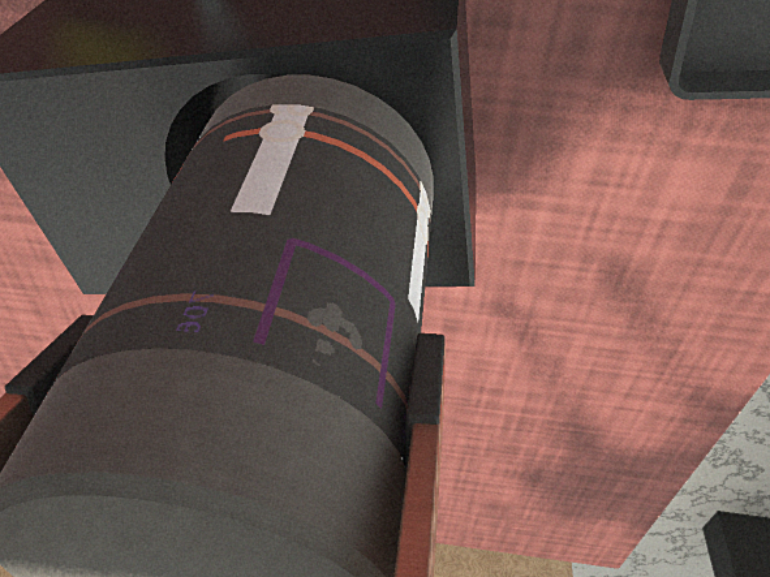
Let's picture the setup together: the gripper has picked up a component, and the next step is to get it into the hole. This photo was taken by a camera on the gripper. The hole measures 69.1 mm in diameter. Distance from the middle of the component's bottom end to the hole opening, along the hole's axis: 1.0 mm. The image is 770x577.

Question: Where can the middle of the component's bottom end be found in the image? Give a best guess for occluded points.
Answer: [317, 179]
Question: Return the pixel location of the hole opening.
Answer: [285, 186]
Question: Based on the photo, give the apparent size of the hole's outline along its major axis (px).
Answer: 249 px
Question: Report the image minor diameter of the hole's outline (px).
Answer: 189 px
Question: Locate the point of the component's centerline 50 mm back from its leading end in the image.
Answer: [274, 314]
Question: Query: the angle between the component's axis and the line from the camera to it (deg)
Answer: 38 deg
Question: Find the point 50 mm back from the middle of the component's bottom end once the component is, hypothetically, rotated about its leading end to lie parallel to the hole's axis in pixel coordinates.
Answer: [274, 314]
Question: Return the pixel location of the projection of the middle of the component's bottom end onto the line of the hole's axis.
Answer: [284, 188]
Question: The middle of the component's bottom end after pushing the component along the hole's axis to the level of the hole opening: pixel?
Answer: [317, 176]
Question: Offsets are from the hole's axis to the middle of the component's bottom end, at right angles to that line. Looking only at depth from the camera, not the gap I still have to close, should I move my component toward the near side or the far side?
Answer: Toward the far side.
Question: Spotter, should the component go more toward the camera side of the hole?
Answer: No
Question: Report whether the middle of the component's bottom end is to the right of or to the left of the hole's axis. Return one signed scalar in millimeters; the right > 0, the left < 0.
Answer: 8
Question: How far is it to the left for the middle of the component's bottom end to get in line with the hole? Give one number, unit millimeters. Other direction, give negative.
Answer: 8
